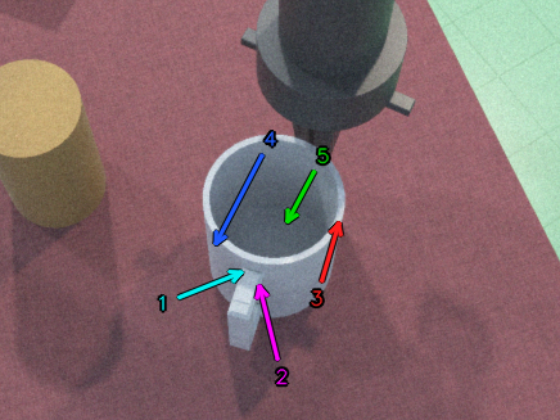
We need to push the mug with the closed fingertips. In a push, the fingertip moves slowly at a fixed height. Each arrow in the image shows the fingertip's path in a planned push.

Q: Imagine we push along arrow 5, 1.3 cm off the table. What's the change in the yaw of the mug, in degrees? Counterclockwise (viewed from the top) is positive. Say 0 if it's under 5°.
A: 0
